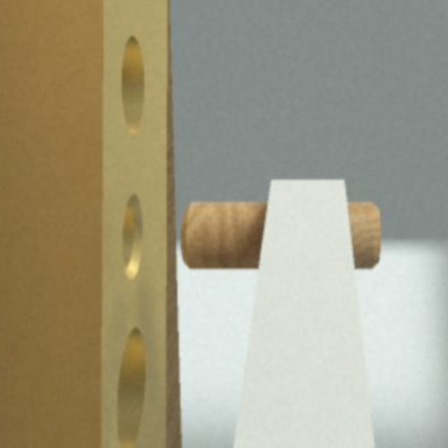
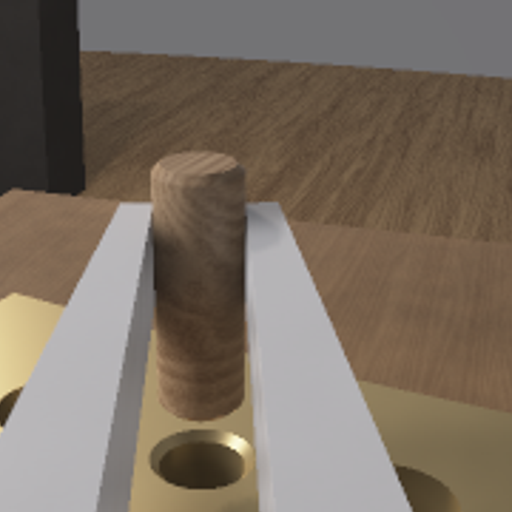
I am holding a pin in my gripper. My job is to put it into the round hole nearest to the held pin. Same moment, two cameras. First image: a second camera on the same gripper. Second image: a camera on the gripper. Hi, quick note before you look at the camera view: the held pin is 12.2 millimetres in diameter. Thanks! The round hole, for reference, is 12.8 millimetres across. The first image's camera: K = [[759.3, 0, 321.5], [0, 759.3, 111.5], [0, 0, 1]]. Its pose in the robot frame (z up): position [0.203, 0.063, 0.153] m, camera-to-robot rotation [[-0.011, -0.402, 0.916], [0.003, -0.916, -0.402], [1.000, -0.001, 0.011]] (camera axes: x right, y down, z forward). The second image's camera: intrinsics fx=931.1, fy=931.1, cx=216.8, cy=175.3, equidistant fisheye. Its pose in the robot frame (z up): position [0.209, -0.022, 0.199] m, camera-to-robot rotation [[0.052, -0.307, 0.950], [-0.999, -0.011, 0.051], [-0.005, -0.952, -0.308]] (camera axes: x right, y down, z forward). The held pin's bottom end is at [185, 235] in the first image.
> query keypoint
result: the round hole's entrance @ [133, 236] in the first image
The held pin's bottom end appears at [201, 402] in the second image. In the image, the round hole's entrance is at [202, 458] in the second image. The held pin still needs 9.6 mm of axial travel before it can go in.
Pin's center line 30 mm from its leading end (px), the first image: [348, 235]
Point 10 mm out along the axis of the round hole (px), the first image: [187, 236]
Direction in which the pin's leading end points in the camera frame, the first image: [-1.00, 0.00, -0.01]
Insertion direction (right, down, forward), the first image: [-1.00, 0.00, -0.01]
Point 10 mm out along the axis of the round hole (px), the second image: [201, 400]
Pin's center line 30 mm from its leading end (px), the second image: [198, 203]
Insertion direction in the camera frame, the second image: [0.00, 0.95, 0.31]
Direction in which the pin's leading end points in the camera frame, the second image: [0.00, 0.95, 0.31]
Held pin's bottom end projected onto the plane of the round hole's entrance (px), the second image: [202, 457]
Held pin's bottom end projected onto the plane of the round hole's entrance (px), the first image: [133, 235]

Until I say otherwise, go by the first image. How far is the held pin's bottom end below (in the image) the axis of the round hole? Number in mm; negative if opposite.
0.0
